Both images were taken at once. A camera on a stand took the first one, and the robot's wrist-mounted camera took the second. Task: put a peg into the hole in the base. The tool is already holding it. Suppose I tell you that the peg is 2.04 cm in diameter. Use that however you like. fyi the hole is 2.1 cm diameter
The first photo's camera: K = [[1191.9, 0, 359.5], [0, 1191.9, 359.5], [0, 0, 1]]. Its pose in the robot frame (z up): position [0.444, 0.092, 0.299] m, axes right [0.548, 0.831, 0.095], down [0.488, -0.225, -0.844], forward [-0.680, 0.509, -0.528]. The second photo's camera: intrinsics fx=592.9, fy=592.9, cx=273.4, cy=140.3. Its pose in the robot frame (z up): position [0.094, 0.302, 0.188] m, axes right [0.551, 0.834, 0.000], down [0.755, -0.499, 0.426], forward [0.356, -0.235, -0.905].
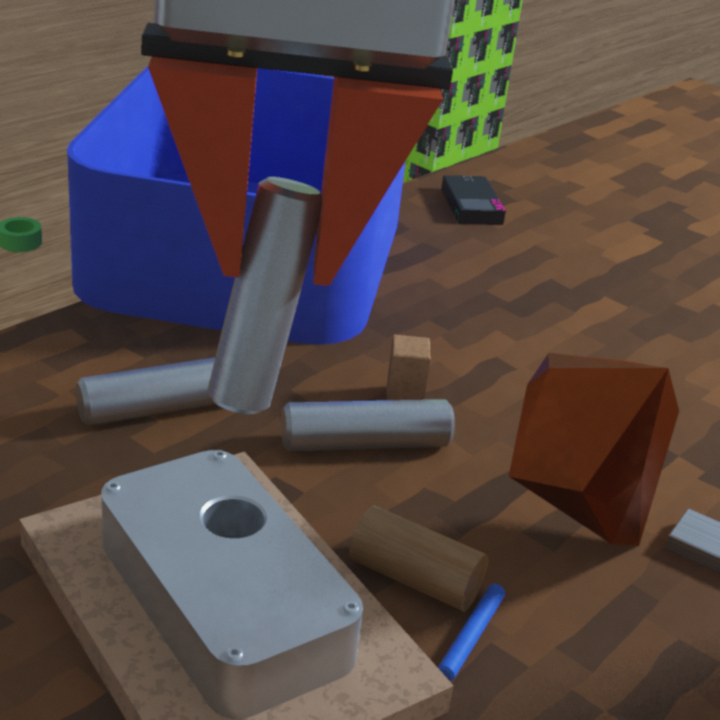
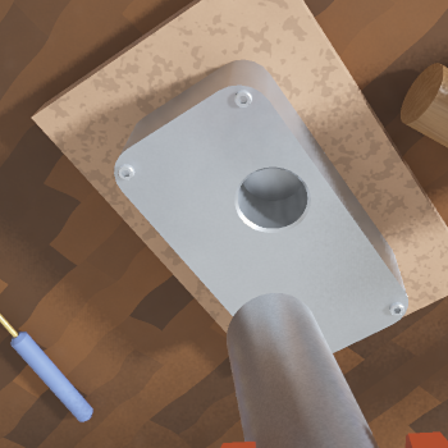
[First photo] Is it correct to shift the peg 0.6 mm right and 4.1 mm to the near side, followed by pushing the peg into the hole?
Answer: No. That move goes the wrong way. Tilt the peg's rear end 11° left and 13° to the near side, pivoting on its tip. Move the peg 0.6 mm right and 4.1 mm to the far side. Then slide it straight in.
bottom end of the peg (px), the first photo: [237, 402]
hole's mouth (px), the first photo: [233, 516]
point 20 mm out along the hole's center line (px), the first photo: [235, 469]
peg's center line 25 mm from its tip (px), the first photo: [256, 329]
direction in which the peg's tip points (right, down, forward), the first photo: [-0.27, 0.92, 0.30]
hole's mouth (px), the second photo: [272, 200]
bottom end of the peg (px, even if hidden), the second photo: [270, 331]
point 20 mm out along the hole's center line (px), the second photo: [272, 239]
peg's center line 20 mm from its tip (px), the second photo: [288, 383]
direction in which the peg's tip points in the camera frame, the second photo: [-0.17, -0.20, 0.97]
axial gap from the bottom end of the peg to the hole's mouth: 49.8 mm
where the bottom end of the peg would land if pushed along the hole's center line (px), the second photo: [271, 212]
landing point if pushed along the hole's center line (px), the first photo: [231, 524]
